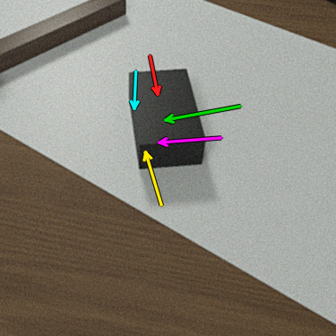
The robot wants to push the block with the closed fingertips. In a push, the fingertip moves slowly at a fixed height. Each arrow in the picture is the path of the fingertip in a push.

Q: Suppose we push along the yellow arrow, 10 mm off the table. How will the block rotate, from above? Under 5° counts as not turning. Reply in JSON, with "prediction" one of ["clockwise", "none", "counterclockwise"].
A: {"prediction": "clockwise"}

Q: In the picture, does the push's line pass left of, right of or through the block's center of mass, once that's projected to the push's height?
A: Left of it

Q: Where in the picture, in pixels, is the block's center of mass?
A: [163, 116]

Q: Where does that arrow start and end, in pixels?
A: From [161, 205] to [145, 152]
